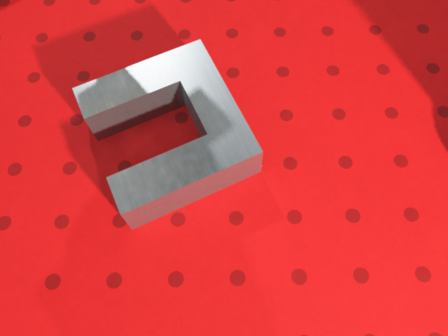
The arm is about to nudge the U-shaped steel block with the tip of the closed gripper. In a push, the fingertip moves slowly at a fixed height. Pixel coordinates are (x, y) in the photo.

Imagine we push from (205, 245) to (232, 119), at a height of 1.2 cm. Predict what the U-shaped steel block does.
It slides, and turns counterclockwise by about 30° (seen from above).
